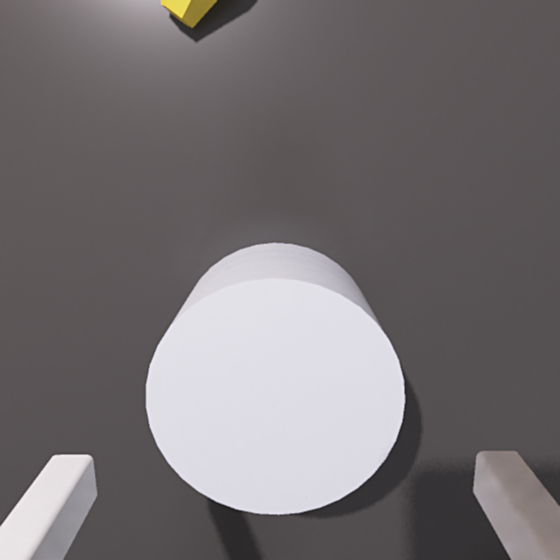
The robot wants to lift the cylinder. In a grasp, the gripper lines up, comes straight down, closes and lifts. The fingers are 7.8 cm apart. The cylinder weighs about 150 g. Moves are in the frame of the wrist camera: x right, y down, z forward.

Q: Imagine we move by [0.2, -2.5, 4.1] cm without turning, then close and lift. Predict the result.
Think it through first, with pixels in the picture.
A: Open fingertips: [154, 332] and [425, 329]
Their height above the table: 2.7 cm
Way in: clear.
The fingers overlap it by 2.1 cm from their tips.
Width at the pads: 6.2 cm
Once gripped, the pads press on it about 15° from head-on.
Weight: about 150 g
Center of mass: [276, 365], 1.2 cm horizontally from the middle of where it's gripped
The pads can hold that.
Answer: It's held firmly, and lifts cleanly.

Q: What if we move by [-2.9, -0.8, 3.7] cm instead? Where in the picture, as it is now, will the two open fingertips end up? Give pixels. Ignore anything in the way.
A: [41, 394] and [320, 391]
